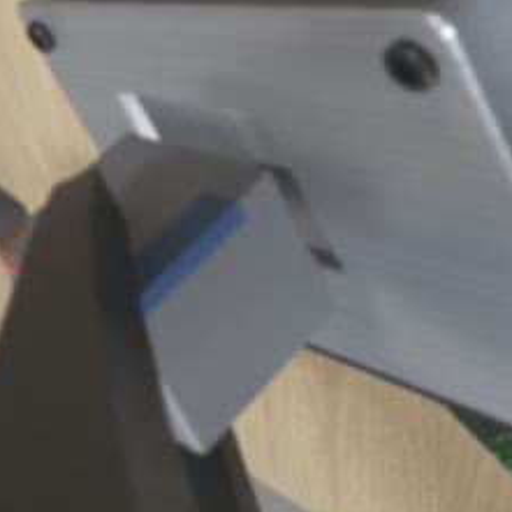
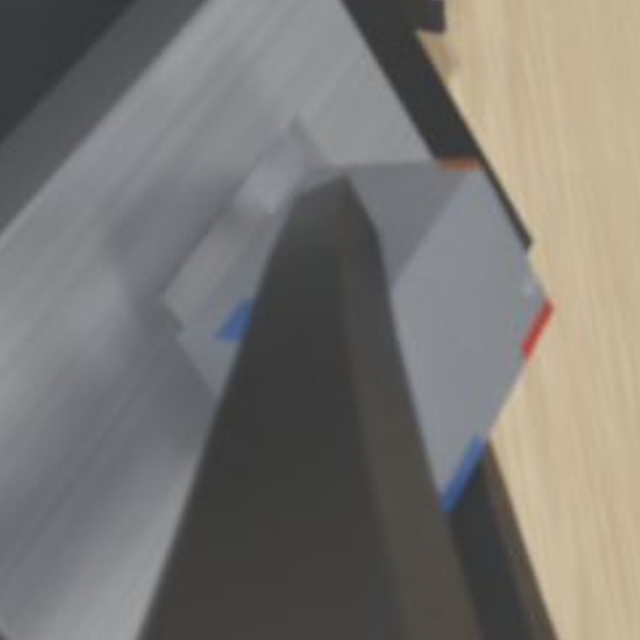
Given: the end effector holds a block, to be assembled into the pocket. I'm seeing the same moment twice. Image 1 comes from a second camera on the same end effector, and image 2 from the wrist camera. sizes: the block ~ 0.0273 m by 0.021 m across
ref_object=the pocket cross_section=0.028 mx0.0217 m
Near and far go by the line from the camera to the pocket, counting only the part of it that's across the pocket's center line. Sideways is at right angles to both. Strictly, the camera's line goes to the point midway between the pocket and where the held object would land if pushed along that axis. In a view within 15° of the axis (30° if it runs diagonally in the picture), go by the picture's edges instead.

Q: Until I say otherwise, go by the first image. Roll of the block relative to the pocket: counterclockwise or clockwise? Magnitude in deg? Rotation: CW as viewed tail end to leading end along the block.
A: Clockwise, 3°

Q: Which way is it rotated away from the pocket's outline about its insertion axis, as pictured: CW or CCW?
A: CW

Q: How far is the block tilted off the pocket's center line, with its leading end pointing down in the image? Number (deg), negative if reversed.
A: 0

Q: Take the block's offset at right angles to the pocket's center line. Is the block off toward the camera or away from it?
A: toward

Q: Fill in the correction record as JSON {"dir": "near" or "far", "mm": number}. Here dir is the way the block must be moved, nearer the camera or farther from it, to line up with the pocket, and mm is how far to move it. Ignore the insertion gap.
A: {"dir": "far", "mm": 5.6}
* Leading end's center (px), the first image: (229, 212)
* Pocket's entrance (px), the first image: (223, 176)
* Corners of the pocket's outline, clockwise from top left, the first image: (126, 101), (257, 122), (332, 262), (194, 220)
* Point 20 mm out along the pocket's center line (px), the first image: (117, 275)
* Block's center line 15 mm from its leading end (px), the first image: (146, 291)
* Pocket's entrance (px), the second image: (281, 272)
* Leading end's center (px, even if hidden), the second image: (286, 317)
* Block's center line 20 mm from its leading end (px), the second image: (430, 325)
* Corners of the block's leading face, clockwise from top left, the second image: (305, 173), (378, 301), (265, 473), (178, 336)
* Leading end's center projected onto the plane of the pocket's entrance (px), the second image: (252, 315)
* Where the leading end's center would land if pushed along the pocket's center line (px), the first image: (257, 185)

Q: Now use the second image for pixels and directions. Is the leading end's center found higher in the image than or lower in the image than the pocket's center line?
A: Lower

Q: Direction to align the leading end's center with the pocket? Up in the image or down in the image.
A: Up

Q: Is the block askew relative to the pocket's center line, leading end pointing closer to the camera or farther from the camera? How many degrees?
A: 0°

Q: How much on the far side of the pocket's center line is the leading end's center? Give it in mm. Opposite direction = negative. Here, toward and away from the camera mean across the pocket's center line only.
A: -4.6

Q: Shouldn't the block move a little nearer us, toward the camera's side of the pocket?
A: No
